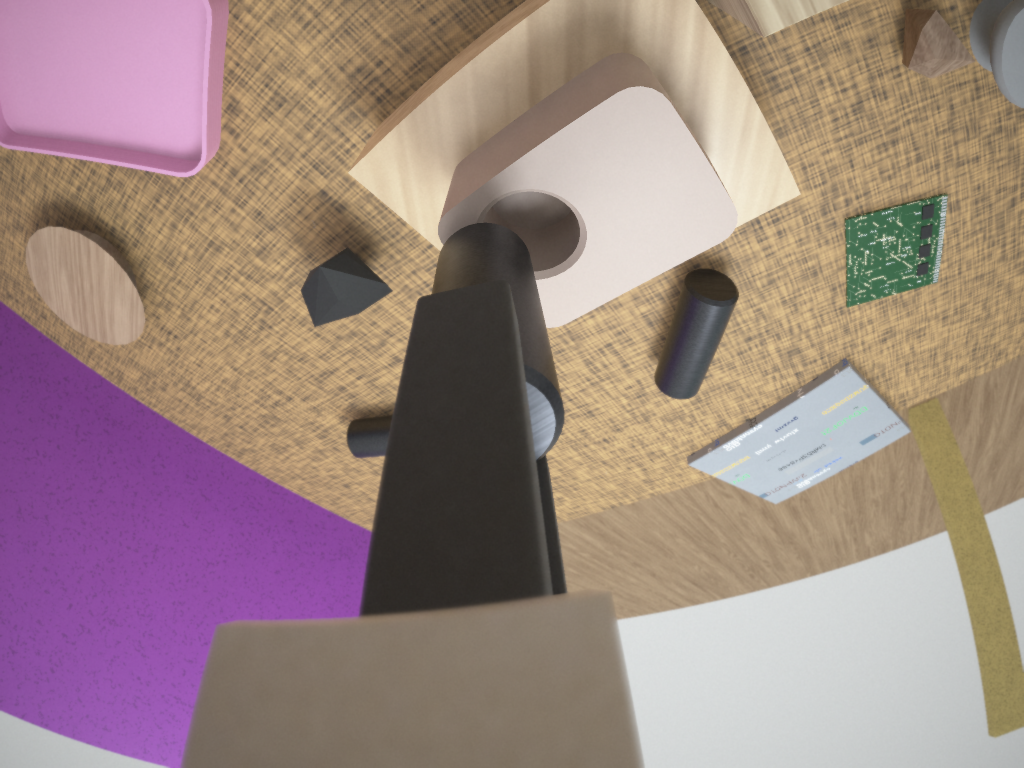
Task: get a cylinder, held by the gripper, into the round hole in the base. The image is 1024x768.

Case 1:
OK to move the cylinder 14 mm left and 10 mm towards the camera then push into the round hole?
No. That move goes the wrong way. Tilt the cylinder's rear end 5 degrees left and 16 degrees away from the camera, pivoting on its tip. Shift the cylinder 14 mm right and 10 mm towards the camera. Then slide it straight in.
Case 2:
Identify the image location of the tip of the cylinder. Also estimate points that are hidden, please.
x=484, y=264
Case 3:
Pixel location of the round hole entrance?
x=530, y=237
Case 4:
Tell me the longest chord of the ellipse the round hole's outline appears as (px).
99
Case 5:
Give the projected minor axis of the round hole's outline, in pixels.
80
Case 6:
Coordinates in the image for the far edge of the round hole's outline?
x=525, y=275
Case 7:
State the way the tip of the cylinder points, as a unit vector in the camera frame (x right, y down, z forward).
[-0.05, -0.59, 0.81]
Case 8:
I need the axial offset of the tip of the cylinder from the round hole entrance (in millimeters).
4
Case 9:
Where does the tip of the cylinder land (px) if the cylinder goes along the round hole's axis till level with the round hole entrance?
x=485, y=257
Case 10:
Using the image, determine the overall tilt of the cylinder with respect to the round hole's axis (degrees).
16
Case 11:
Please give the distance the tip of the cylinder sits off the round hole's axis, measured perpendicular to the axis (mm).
17
